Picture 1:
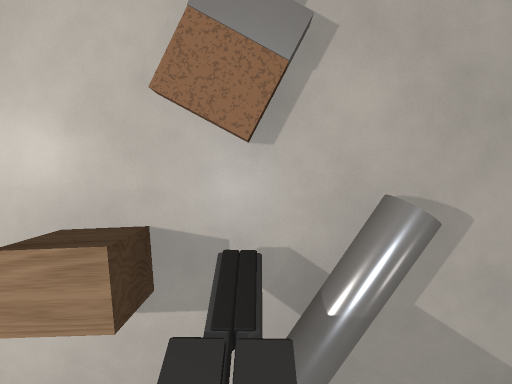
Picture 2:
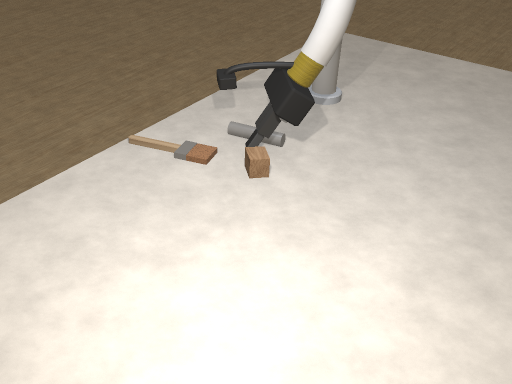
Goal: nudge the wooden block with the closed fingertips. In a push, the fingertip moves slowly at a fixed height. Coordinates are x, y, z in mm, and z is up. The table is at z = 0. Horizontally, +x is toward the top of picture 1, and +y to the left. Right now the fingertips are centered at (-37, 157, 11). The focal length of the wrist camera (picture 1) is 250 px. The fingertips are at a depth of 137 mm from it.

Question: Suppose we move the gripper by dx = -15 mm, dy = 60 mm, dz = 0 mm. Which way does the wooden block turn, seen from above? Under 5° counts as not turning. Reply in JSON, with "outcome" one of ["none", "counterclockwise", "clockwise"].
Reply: {"outcome": "clockwise"}

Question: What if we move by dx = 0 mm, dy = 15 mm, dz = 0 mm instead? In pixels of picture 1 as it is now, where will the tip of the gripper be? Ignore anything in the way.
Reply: (213, 261)

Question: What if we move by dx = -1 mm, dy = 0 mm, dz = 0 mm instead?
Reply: (240, 263)

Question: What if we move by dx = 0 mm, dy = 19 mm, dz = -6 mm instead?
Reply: (208, 257)
